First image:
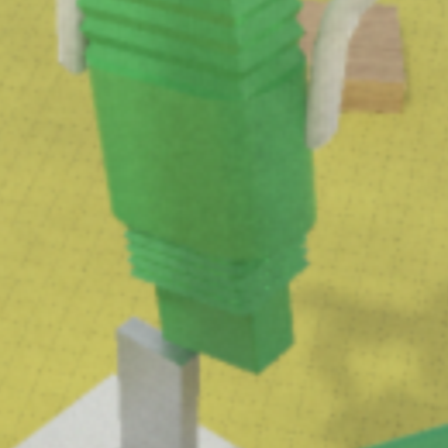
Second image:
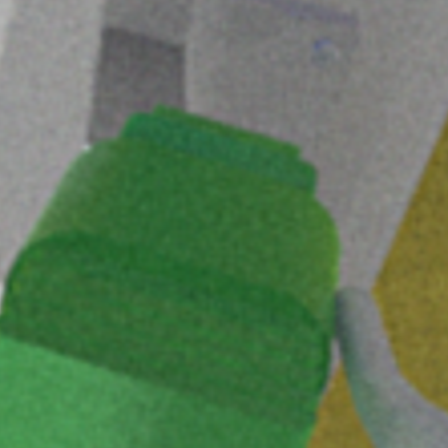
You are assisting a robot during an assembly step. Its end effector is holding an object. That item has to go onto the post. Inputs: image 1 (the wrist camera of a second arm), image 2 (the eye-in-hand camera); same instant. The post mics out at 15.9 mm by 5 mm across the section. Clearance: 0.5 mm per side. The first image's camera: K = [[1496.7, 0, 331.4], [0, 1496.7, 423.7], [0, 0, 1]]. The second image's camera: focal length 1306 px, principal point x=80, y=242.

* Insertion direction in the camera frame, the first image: [-0.07, 0.71, 0.70]
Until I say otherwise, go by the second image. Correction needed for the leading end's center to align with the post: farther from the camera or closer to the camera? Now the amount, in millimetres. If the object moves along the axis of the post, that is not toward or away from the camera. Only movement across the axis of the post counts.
Farther, 3.2 mm
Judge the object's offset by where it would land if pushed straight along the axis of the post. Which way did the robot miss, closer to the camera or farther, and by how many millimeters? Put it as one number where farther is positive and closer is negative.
-3.2 mm
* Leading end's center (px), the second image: x=218, y=159
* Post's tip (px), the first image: x=157, y=341
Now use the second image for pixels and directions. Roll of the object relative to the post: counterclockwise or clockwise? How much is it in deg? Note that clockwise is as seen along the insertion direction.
Counterclockwise, 2 degrees
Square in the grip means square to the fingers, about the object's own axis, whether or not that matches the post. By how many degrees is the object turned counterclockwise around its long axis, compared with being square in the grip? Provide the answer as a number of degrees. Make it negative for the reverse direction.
-14
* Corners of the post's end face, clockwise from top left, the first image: x=115, y=329, x=134, y=316, x=199, y=353, x=181, y=367
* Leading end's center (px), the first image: x=228, y=341
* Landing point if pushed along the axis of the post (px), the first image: x=227, y=349
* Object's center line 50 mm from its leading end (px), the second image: x=168, y=320
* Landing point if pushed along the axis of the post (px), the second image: x=217, y=153
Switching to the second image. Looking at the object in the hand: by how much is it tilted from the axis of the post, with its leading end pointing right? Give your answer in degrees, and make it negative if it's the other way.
+8
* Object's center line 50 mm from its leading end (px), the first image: x=198, y=91
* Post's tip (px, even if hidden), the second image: x=133, y=173
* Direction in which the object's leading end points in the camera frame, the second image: [0.21, -0.43, 0.88]
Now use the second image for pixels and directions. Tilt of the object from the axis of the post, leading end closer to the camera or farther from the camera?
Farther
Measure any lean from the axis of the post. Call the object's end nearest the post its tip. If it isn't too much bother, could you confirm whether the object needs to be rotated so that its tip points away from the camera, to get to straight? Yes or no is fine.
No
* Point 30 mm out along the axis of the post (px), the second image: x=127, y=272
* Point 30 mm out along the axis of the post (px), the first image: x=155, y=209
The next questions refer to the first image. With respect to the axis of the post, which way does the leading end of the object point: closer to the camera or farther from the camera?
Closer
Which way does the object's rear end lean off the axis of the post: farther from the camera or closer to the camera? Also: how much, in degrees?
Farther, 6 degrees
